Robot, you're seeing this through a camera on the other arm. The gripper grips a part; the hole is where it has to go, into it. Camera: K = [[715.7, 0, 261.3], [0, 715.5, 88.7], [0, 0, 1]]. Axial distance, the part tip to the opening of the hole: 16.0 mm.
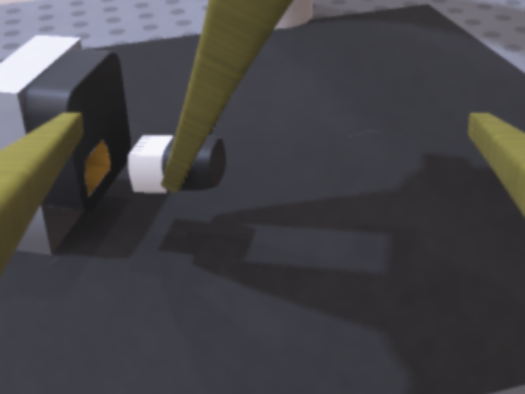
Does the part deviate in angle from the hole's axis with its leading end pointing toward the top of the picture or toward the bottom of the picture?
Down
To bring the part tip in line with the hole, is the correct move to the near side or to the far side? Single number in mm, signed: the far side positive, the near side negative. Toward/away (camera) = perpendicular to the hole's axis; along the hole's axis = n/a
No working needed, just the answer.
-1.5
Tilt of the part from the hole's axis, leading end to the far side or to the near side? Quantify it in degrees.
Far side, 3°
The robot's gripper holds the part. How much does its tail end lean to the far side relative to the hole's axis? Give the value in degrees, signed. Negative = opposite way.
-3
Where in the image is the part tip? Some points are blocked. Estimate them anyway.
[139, 161]
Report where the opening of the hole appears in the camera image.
[97, 165]
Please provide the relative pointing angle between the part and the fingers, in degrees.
59°
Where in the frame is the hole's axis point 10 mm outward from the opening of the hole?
[121, 168]
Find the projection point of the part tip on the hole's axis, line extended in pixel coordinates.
[136, 169]
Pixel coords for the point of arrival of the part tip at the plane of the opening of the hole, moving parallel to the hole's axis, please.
[100, 157]
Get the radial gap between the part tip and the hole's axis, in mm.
3.5 mm
